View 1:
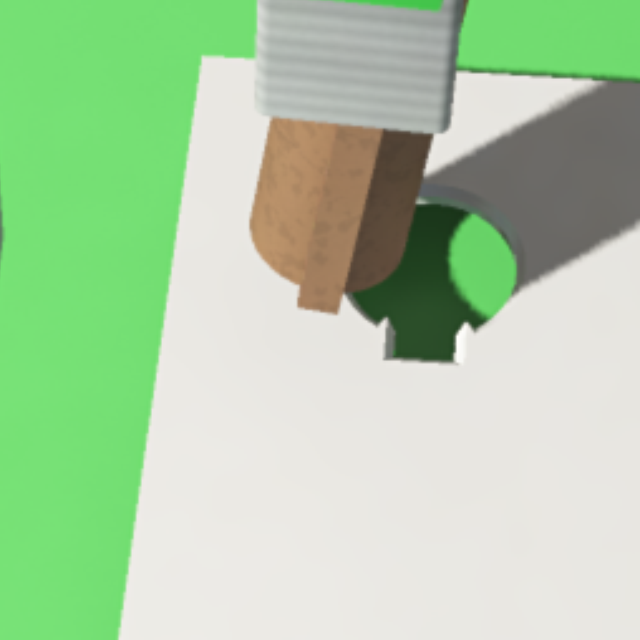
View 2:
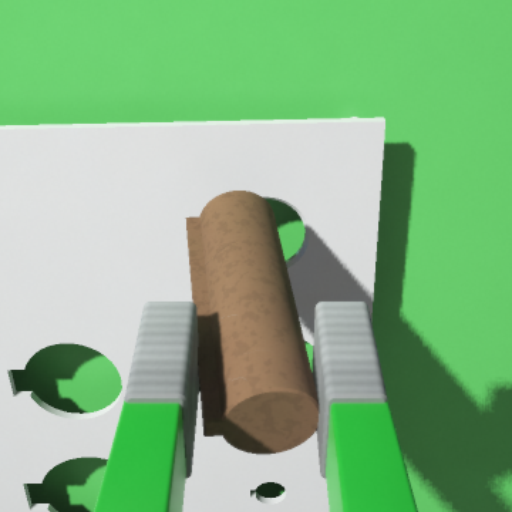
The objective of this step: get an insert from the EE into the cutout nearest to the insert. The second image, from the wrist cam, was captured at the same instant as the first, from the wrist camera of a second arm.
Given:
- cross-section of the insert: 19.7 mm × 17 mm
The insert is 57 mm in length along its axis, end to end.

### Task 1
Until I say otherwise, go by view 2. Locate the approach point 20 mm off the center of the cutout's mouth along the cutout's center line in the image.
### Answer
[266, 279]
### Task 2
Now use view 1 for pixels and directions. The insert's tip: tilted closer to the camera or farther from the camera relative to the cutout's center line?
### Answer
closer
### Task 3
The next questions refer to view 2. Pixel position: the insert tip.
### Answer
[236, 221]
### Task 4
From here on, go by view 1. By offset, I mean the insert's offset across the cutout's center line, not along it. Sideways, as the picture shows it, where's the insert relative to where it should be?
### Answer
Too far left
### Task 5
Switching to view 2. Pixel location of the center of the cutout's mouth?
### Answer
[265, 236]
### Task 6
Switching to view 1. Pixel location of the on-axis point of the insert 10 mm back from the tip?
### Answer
[341, 172]
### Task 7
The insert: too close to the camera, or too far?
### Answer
Too close
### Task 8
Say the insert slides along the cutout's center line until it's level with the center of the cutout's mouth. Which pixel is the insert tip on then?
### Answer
[327, 302]
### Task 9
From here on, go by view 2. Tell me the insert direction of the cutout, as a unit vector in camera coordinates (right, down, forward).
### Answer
[0.00, -0.52, 0.85]
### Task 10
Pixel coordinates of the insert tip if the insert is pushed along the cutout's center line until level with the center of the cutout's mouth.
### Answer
[237, 195]
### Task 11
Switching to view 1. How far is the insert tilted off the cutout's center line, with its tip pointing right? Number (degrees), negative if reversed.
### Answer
-9
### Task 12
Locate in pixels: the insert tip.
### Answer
[326, 234]
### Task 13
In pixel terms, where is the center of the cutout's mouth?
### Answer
[430, 261]
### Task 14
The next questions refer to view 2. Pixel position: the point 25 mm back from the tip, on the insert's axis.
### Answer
[249, 295]
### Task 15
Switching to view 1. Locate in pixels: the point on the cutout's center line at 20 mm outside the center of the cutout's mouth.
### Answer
[434, 153]
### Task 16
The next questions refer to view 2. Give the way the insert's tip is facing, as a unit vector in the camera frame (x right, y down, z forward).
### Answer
[-0.12, -0.64, 0.76]
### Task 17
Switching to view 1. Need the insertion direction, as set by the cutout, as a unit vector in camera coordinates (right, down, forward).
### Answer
[0.00, 0.69, 0.73]
